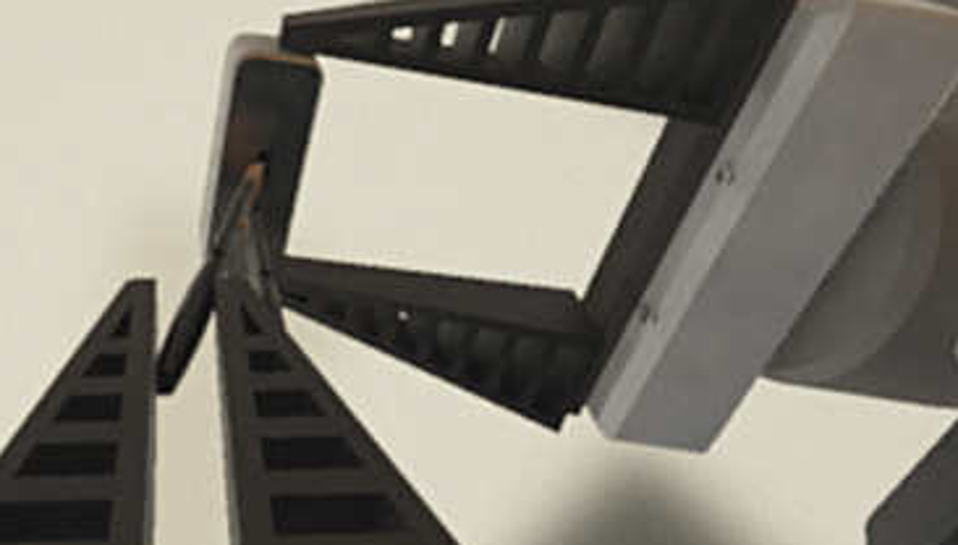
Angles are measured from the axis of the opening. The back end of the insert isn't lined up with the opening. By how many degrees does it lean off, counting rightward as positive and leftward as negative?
-16.9°

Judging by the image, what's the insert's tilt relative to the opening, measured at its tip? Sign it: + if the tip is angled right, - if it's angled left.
16.9°

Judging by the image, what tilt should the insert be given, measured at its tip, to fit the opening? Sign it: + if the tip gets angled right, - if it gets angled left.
-16.9°

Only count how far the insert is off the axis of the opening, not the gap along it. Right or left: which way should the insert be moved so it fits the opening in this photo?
right

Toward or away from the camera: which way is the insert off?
Toward the camera
